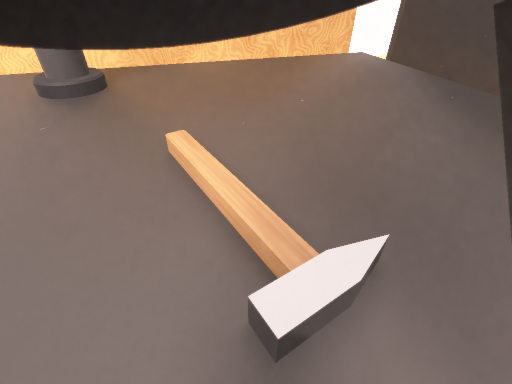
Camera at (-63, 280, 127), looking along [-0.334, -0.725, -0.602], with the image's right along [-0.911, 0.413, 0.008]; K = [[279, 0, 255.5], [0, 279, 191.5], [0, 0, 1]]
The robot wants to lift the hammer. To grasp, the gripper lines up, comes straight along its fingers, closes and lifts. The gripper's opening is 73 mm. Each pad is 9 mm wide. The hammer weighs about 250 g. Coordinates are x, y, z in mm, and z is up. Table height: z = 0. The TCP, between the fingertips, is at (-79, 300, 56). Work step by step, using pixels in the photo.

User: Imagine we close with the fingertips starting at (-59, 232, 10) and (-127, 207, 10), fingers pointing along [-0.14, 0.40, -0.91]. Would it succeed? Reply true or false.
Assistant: Open fingertips: (188, 377) and (308, 265)
Their height above the table: 10 mm
Way in: a finger hits the hammer at (298, 251).
Answer: false
